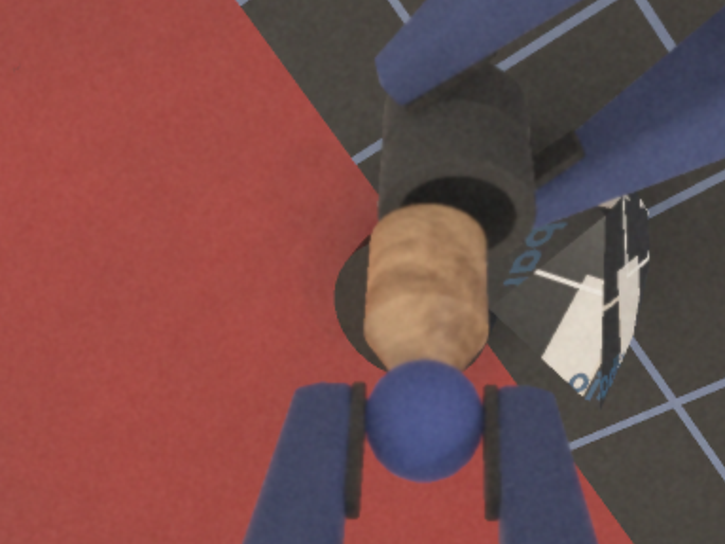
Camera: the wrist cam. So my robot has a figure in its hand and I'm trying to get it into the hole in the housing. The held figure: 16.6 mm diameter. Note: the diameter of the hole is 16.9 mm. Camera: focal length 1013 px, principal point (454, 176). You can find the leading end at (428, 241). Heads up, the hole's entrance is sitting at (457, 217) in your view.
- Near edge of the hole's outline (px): (457, 175)
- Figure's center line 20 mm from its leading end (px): (425, 356)
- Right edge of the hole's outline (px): (516, 217)
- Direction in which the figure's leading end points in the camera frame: [0.00, -0.71, 0.70]
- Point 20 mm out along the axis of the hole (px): (458, 333)
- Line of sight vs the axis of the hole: 48 deg
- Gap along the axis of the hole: 0.2 mm
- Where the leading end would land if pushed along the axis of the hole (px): (428, 240)
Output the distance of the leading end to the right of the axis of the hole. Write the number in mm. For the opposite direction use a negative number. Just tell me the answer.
-4.1
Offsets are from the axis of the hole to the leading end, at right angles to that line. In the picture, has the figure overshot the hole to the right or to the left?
It has overshot to the left.
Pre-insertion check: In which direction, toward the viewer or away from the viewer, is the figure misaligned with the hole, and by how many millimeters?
Away from the viewer, 4.9 mm
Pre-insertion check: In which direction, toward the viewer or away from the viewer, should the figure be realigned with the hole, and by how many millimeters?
Toward the viewer, 4.9 mm
